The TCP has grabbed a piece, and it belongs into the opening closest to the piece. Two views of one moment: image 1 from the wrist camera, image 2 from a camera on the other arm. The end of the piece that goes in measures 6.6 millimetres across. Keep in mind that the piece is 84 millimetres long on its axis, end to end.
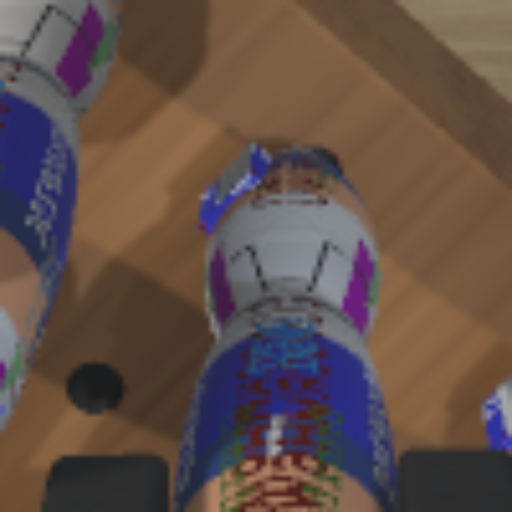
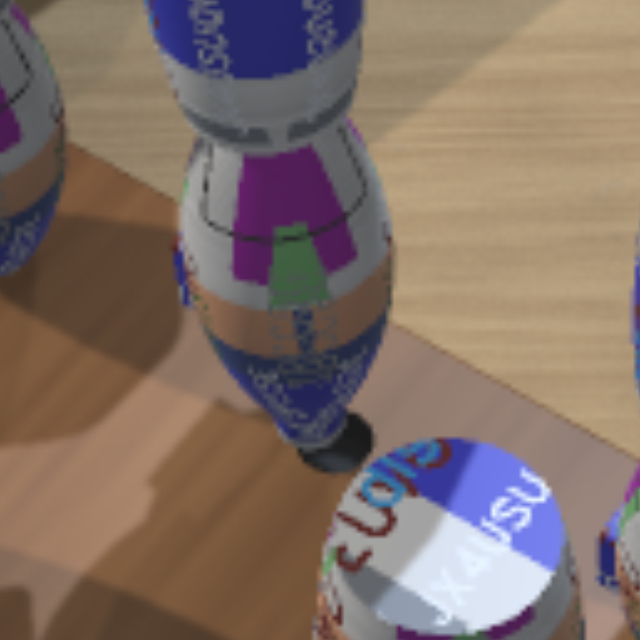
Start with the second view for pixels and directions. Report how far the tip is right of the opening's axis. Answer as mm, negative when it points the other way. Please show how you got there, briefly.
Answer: Tip at (311, 424), opening at (335, 441)
Gap along the axis ≈ 1.6 mm
Pushed straight in, it lands at (311, 433)
Its miss has a component of 22.6 px left
Scale that way ≈ 10.45 px/mm
Offset = 22.6 / 10.45 = 2.2 mm
So: -2.2

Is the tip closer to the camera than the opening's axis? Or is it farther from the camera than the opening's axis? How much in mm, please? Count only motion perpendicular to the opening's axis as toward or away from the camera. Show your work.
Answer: The second view: tip at (311, 424), opening at (335, 441)
The first view: tip at (295, 171), opening at (312, 173)
Let g be the gap along the axis, d the offset away from the second view's camera, and s the offset to the right in the second view
s ≈ -2.2 mm
In the second view it looks 1.7 mm out along the axis: 0.54 g + 0.84 d + 0.01 s = 1.7
In the first view it looks -0.2 mm out along the axis: 0.51 g - 0.86 d + 0.07 s = -0.2
Solving: g = 1.6 mm, d = 1.0 mm
So: farther, 1.0 mm

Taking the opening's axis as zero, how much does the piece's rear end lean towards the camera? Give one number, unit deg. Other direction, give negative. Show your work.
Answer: If it were straight, the piece would be seen about 33° from end-on
It's seen about 41° from end-on
Its rear end leans 41 - 33 = 8° farther from the camera, so its tip points closer to the camera
So: -8
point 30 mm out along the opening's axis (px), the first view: (316, 327)
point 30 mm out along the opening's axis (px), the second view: (320, 258)
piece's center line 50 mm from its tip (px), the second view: (261, 41)
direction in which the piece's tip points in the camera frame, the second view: [0.05, 0.68, 0.73]
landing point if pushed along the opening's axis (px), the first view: (295, 164)

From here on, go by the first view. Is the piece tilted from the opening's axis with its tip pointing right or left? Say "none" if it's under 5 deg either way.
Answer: none

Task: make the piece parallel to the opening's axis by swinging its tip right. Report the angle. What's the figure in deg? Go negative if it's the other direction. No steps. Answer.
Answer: -1

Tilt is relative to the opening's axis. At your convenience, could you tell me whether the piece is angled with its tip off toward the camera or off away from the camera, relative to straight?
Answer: Away

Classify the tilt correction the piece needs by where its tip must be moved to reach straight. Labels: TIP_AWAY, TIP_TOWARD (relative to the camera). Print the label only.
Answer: TIP_TOWARD
